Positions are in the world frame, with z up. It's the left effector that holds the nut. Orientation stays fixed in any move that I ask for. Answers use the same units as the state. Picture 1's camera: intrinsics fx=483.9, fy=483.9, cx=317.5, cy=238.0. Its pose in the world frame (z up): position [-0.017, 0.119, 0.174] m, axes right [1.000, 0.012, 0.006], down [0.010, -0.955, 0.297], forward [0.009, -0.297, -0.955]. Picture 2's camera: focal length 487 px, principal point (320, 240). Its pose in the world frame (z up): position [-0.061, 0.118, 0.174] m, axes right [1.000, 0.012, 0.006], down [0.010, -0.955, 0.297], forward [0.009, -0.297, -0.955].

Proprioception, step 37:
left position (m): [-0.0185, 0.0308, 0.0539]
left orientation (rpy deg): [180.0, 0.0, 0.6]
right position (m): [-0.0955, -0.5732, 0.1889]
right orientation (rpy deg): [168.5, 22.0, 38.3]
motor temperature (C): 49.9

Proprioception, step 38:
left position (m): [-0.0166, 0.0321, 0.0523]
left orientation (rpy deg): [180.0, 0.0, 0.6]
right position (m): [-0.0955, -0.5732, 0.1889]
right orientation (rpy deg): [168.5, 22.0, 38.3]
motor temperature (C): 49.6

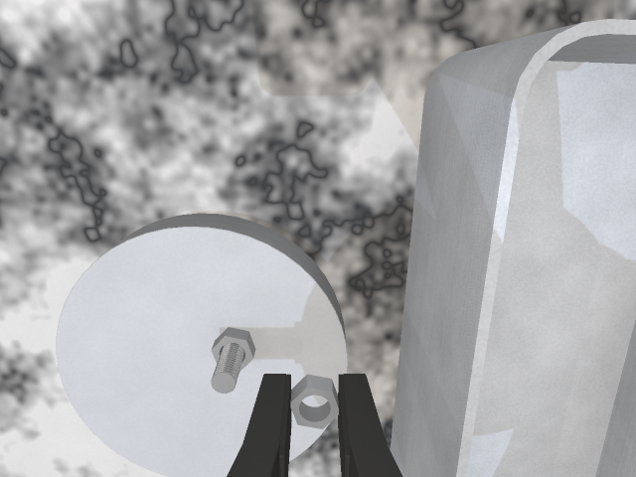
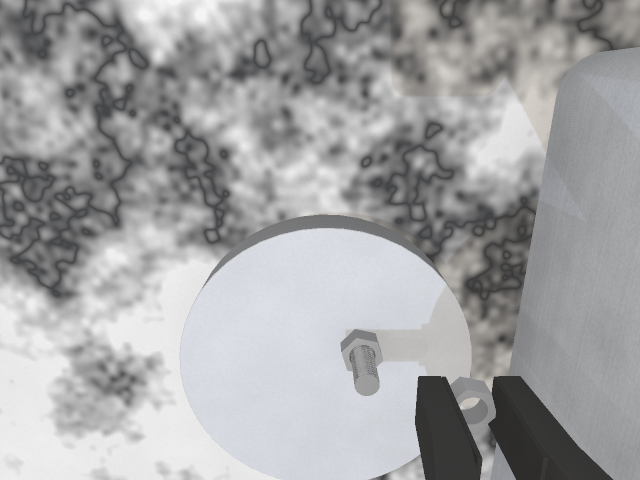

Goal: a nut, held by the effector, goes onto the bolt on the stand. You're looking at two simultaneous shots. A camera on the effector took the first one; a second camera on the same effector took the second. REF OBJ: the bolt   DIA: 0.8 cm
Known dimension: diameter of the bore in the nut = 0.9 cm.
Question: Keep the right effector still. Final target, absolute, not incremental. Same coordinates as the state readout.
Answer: [-0.0955, -0.5732, 0.1889]
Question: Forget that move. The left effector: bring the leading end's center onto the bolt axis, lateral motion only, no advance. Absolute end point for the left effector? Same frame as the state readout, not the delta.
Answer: [-0.0449, 0.0314, 0.0523]
